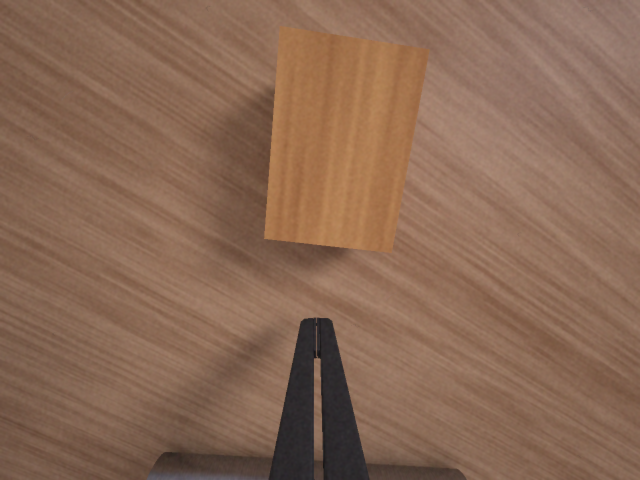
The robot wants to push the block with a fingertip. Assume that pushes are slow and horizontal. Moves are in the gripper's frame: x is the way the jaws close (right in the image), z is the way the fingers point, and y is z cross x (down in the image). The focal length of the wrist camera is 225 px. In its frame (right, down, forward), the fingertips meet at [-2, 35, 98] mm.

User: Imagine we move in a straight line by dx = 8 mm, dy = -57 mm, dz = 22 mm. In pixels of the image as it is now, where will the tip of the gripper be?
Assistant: [335, 176]

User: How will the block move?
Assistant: It slides along with almost no turn.

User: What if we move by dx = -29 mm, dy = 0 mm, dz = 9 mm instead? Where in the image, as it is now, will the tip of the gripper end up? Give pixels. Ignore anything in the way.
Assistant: [254, 307]

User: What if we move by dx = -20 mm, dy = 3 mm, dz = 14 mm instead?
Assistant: [275, 302]

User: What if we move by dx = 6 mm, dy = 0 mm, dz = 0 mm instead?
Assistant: [330, 321]

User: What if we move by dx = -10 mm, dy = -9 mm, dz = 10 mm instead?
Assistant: [292, 291]

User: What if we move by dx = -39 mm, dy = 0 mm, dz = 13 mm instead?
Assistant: [234, 300]

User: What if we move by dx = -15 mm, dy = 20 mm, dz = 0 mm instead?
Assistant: [286, 349]

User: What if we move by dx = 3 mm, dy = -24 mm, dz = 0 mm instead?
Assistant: [322, 280]
